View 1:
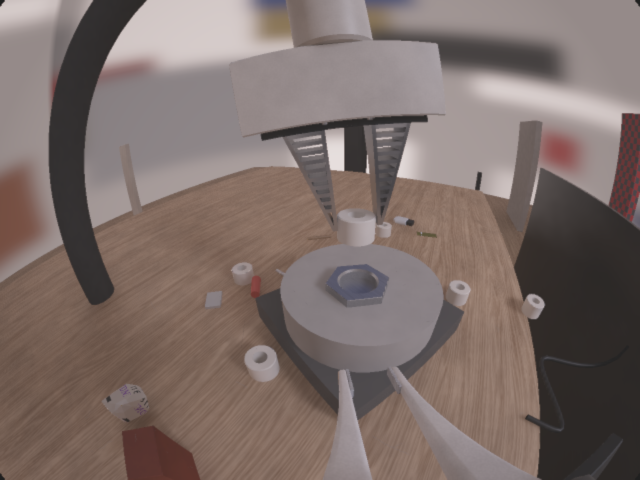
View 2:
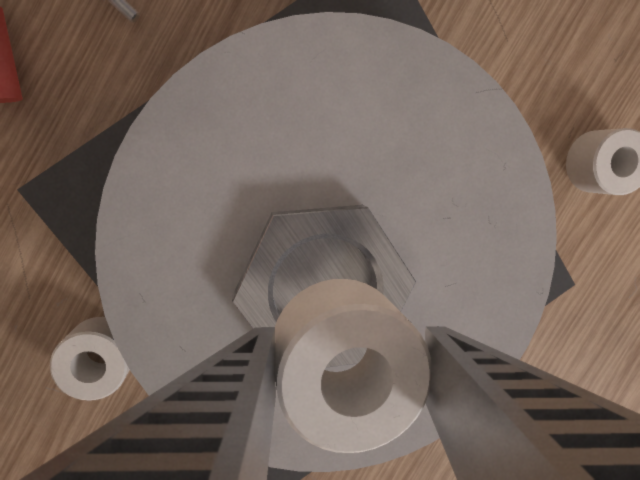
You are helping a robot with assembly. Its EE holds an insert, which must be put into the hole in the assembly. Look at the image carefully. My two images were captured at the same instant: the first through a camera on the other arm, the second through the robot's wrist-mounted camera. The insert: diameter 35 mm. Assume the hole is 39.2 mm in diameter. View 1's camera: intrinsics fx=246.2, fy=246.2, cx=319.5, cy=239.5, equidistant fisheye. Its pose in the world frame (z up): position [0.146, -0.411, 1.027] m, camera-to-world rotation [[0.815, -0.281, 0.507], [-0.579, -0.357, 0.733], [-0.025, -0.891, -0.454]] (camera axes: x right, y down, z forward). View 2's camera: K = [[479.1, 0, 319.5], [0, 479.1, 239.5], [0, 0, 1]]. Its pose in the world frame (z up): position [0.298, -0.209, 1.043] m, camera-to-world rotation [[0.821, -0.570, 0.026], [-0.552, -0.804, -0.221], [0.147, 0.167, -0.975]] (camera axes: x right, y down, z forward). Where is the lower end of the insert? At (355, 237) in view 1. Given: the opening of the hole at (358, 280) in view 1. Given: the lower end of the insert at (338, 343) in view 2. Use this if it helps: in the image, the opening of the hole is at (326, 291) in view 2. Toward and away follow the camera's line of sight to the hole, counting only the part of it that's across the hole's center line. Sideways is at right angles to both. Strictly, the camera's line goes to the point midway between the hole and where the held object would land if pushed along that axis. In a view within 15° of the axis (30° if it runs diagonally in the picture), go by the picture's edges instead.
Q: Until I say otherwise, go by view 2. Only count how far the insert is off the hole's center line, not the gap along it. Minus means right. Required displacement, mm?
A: -4.4 mm
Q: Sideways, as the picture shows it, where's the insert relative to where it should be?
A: Too far left
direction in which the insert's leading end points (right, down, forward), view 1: [0.03, 0.89, 0.45]
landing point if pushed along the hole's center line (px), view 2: (313, 291)
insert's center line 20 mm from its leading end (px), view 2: (354, 376)
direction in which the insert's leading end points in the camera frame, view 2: [-0.15, -0.17, 0.98]
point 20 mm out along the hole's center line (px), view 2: (336, 308)
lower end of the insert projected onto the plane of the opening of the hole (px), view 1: (353, 280)
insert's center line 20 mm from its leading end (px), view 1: (356, 217)
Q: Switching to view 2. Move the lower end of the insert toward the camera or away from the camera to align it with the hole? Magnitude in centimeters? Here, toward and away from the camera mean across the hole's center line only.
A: away, 0.24 cm
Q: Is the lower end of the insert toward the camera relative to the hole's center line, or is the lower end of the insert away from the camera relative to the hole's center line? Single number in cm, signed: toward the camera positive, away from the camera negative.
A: 0.24
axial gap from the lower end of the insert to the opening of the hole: 4.98 cm
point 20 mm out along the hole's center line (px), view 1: (359, 264)
